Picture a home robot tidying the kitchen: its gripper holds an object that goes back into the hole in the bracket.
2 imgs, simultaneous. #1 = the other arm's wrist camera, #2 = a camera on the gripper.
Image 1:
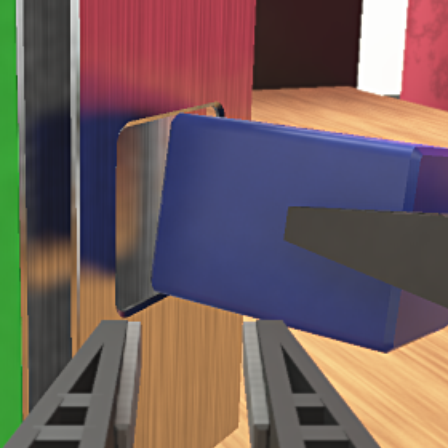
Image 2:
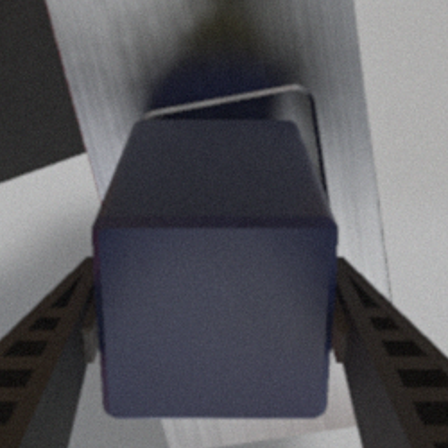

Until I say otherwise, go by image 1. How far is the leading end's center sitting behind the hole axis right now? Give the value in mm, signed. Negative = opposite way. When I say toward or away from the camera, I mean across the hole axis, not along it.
+4.5
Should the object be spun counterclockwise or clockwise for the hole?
Counterclockwise
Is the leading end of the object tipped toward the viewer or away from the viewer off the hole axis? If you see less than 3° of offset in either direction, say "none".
none
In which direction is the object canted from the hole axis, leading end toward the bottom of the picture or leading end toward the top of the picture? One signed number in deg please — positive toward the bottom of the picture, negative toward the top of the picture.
0
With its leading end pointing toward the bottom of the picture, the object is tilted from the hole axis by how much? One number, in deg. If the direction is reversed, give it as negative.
0
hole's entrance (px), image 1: (173, 204)
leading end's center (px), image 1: (204, 200)
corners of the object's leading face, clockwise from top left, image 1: (171, 118), (252, 126), (233, 270), (149, 284)
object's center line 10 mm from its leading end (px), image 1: (250, 209)
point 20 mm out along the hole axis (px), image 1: (267, 223)
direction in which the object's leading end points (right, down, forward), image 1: [-0.83, -0.14, 0.53]
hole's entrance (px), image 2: (237, 181)
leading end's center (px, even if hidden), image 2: (215, 195)
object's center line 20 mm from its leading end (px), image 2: (215, 240)
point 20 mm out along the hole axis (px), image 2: (240, 224)
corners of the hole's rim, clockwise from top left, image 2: (138, 118), (307, 87), (331, 240), (174, 266)
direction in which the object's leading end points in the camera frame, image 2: [0.00, -0.32, 0.95]
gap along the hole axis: 3.8 mm
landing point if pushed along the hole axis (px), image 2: (215, 187)
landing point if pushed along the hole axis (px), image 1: (187, 197)
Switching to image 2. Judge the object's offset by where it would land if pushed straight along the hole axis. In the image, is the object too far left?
Yes
